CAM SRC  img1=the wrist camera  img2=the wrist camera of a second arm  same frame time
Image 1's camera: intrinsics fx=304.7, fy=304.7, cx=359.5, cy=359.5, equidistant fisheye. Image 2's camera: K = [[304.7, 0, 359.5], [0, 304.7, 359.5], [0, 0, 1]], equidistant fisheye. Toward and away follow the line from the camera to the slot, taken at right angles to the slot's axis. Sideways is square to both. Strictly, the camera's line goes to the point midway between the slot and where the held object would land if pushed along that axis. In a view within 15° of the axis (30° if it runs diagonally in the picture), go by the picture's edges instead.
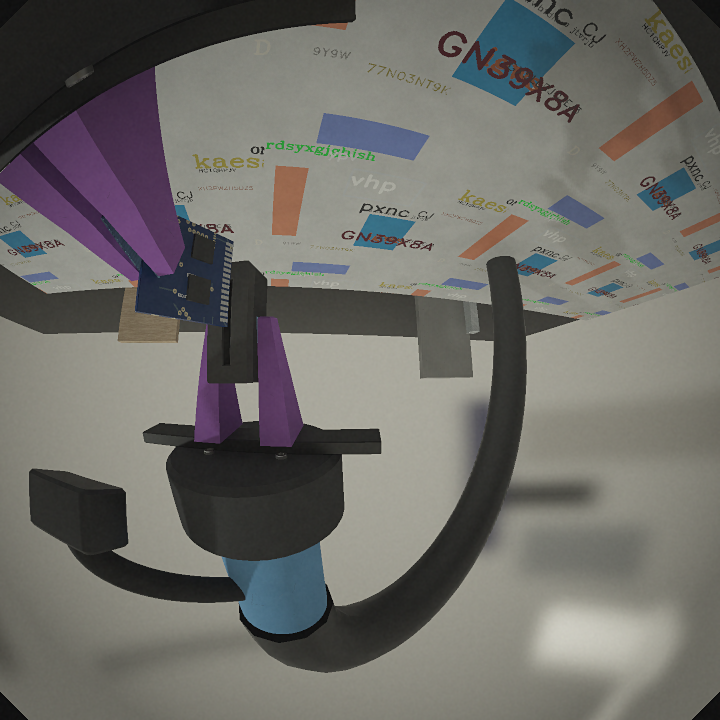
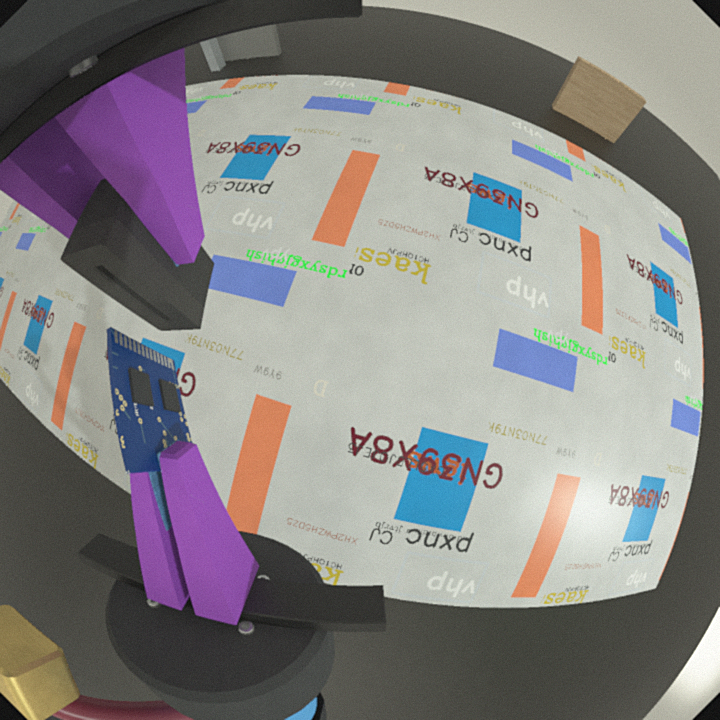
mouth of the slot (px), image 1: [226, 320]
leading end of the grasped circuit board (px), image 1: [228, 282]
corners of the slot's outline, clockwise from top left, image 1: [225, 279], [232, 278], [229, 364], [222, 364]
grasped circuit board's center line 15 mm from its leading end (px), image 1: [196, 272]
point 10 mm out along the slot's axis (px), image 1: [215, 316]
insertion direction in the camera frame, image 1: [0.01, 0.04, 1.00]
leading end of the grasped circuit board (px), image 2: [144, 346]
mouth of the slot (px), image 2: [137, 298]
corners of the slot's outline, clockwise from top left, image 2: [94, 268], [101, 266], [172, 321], [165, 322]
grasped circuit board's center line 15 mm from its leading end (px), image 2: [151, 395]
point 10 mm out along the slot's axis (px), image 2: [128, 334]
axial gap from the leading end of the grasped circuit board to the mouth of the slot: 9.2 mm
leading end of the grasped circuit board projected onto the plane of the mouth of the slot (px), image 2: [150, 317]
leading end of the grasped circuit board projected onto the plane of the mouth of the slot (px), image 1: [238, 289]
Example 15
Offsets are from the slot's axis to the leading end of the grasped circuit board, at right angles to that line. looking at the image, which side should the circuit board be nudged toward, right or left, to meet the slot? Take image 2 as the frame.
left
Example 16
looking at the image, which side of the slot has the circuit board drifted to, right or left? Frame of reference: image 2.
right
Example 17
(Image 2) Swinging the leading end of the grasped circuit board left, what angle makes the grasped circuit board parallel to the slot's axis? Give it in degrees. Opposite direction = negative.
-16
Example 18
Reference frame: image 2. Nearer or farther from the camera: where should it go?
nearer
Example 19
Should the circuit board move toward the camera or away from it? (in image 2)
toward
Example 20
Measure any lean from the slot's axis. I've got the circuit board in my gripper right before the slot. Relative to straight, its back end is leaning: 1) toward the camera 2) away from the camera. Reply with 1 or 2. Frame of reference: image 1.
2
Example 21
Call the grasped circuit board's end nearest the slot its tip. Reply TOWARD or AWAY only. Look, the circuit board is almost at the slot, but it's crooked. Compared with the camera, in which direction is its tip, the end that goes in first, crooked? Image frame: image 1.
TOWARD
